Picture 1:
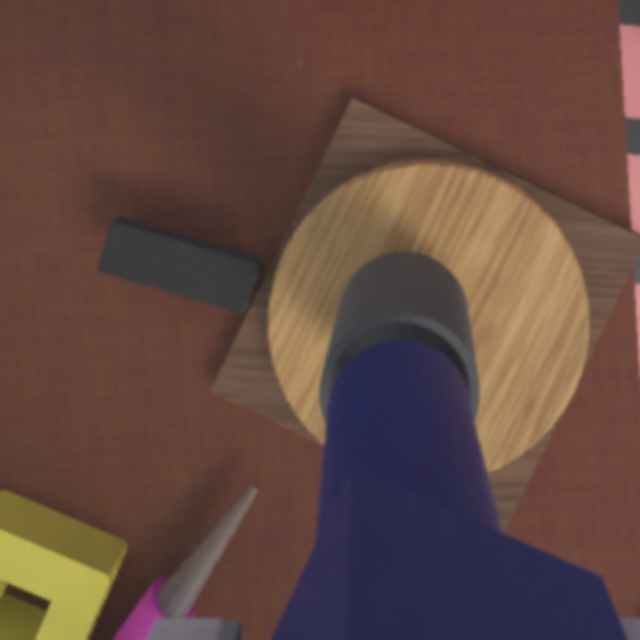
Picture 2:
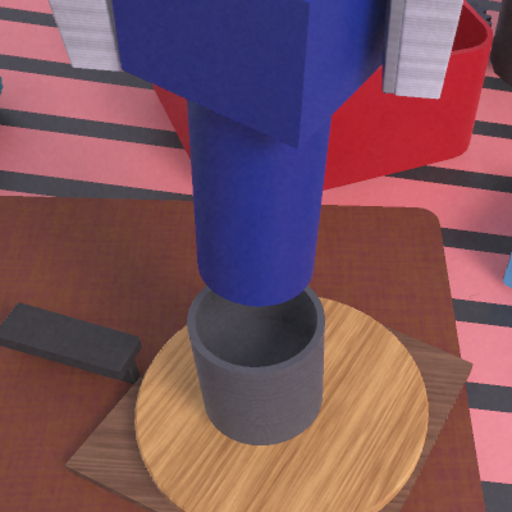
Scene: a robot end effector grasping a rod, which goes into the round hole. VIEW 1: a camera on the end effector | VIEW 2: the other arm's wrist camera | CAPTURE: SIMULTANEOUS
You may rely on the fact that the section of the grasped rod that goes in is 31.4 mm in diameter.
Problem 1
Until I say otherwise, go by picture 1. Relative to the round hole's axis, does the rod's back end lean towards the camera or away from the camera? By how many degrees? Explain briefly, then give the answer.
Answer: Leading end at (398, 406)
50 mm back along its center line: (412, 588)
If it were straight, that would be at (388, 595)
The difference has a component of 7.5 px towards the camera
At about 6.44 px/mm, that's 7.5 / 6.44 = 1.2 mm
Its back end leans asin(1.2 / 50) = 1° that way, so its leading end points away from the camera
So: 1° towards
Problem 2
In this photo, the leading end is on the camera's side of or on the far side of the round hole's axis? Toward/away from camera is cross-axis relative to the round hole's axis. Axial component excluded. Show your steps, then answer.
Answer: Picture 1: leading end at (398, 406), round hole at (399, 393)
Picture 2: leading end at (256, 268), round hole at (257, 318)
Let g be the gap along the axis, d the offset away from picture 1's camera, and s the offset to the right in picture 1
s ≈ -0.2 mm
In picture 1 it looks 2.5 mm out along the axis: 0.5 g + 0.87 d = 2.5
In picture 2 it looks 13.9 mm out along the axis: 0.63 g - 0.76 d - 0.16 s = 13.9
Solving: g = 15.0 mm, d = -5.8 mm
So: camera's side
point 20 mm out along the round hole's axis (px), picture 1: (396, 445)
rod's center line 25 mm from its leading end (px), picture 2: (258, 198)
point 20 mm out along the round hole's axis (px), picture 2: (252, 271)
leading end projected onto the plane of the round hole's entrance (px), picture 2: (259, 303)
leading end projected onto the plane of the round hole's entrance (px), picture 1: (400, 370)
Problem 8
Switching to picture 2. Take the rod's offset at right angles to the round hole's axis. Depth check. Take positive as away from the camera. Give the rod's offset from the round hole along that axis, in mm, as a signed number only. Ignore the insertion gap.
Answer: +5.6
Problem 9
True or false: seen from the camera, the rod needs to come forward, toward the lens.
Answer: True
